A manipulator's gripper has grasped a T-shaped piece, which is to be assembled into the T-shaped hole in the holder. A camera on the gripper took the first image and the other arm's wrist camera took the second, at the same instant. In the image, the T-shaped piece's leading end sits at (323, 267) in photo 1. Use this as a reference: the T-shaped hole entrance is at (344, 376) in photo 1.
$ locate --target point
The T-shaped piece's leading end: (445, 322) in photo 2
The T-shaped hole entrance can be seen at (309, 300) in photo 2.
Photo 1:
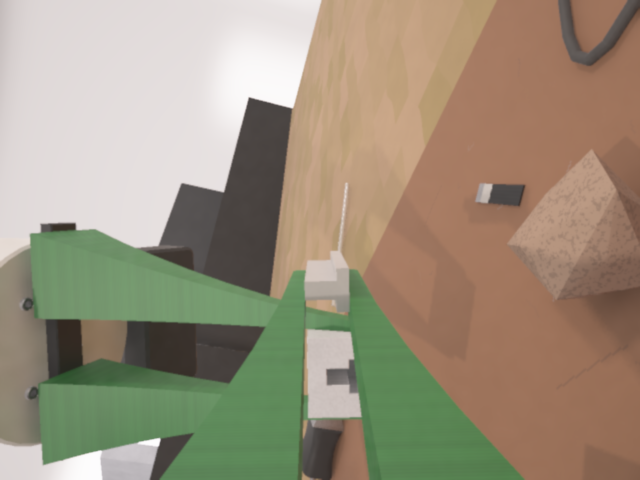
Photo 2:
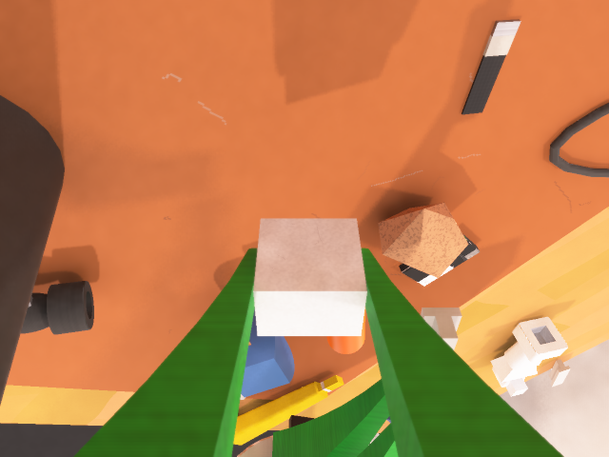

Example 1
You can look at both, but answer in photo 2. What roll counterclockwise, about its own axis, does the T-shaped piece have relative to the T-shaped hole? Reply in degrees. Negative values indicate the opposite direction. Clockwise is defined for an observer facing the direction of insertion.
0.0
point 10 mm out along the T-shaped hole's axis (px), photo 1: (346, 389)
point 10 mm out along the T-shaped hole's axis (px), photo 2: (309, 324)
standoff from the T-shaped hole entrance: 1.7 mm
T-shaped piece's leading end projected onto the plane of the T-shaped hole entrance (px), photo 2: (446, 318)
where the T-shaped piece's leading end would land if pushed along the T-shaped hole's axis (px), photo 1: (323, 266)
